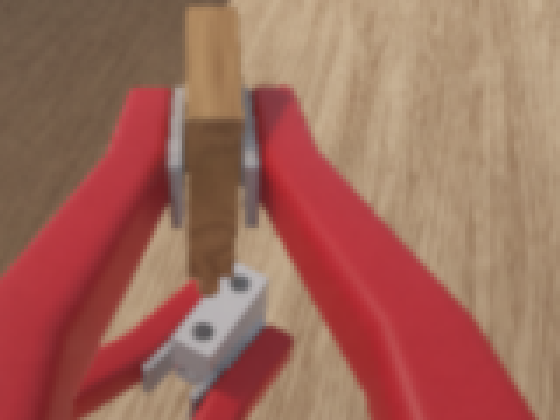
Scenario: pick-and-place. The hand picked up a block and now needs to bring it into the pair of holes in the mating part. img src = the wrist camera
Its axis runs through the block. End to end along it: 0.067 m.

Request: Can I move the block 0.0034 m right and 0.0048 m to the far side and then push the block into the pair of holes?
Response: No. Twist the block 33.3° clockwise, as seen from its back end. Then make that move, and slide it straight in.
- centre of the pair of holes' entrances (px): (222,307)
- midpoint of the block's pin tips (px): (208,257)
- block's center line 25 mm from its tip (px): (210,195)
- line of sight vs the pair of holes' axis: 33.0°
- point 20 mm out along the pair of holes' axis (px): (222,266)
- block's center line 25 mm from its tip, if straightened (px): (207,193)
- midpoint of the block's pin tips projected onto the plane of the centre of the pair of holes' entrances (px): (209,321)
